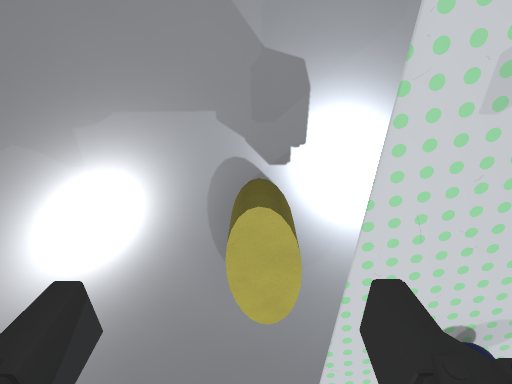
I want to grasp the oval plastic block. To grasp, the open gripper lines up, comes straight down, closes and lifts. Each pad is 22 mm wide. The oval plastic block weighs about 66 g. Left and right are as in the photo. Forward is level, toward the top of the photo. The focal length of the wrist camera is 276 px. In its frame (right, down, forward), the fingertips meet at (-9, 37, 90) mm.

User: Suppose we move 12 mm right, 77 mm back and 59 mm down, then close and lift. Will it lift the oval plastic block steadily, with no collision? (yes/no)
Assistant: no
